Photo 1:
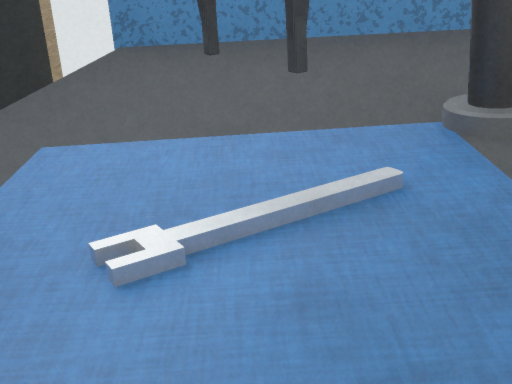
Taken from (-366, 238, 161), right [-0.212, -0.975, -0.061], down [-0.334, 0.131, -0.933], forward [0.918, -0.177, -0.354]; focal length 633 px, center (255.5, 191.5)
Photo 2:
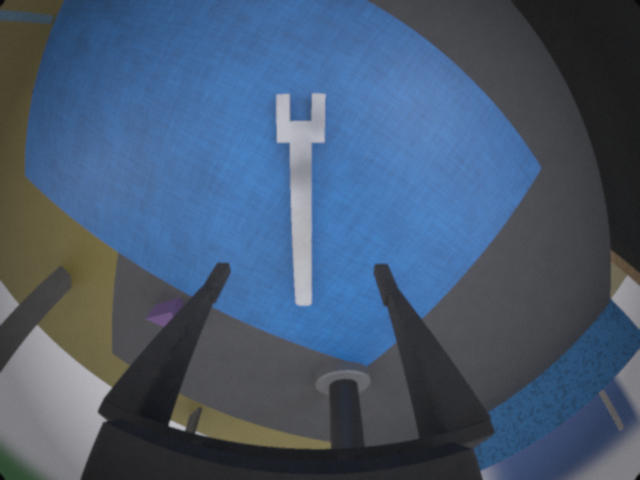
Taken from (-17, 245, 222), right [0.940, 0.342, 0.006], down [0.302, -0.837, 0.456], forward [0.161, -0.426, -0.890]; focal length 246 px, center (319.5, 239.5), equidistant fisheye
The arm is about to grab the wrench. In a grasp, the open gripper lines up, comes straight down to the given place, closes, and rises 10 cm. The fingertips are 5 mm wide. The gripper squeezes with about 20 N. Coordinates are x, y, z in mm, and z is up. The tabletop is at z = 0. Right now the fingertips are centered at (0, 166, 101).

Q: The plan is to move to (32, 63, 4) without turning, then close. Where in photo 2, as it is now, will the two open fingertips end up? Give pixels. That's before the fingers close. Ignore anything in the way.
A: (268, 297) and (342, 298)

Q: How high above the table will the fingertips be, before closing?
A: 4 mm

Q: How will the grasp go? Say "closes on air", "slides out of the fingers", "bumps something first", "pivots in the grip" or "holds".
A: pivots in the grip

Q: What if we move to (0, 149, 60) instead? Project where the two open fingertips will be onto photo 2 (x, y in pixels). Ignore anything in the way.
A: (242, 254) and (353, 254)

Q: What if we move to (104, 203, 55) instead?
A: (391, 234) and (480, 235)

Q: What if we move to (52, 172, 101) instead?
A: (312, 283) and (442, 280)
